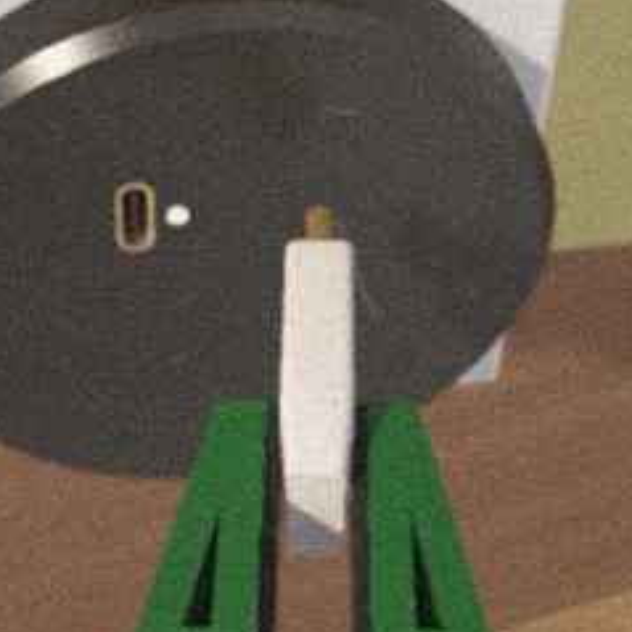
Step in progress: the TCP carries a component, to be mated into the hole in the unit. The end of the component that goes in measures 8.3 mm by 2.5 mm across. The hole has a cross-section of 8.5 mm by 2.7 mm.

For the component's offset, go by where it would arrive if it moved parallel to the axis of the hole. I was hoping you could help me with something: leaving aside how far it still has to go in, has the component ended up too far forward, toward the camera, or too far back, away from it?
forward

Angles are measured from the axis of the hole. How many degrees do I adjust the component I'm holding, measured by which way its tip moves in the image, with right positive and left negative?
-10.3°

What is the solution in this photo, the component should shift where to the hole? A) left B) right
A
